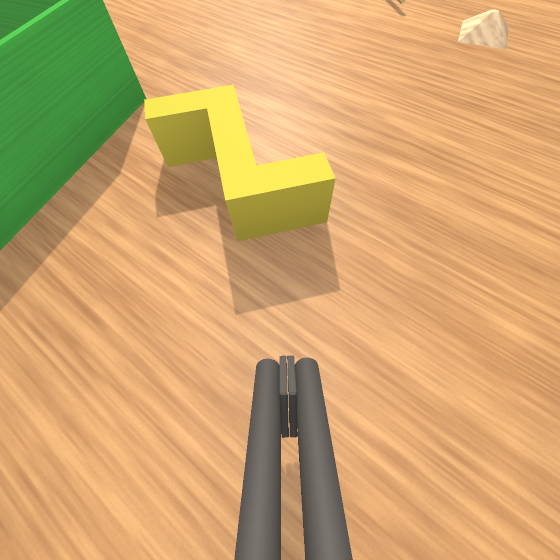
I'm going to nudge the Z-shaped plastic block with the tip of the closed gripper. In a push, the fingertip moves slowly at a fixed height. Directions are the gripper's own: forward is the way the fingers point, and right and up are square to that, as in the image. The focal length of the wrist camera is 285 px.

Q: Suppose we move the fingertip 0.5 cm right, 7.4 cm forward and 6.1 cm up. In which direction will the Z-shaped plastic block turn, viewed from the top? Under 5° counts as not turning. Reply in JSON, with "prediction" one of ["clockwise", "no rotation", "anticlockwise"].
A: {"prediction": "anticlockwise"}

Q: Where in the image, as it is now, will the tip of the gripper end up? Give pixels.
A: (292, 171)

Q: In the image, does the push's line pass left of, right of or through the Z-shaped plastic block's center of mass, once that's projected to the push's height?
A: Right of it
